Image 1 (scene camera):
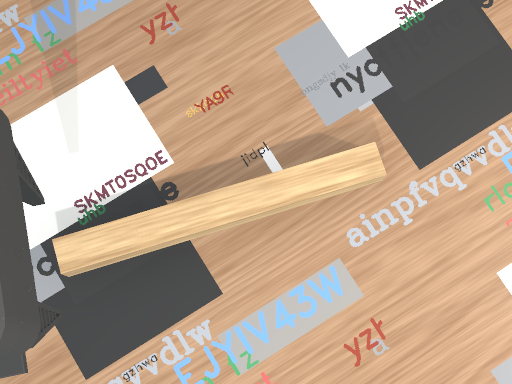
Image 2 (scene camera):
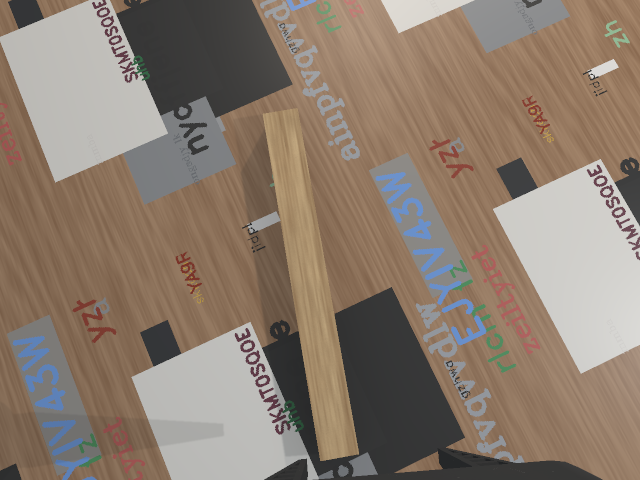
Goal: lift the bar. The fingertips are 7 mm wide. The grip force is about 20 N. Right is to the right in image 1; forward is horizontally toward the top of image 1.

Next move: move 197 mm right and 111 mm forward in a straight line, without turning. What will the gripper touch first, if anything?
Nothing
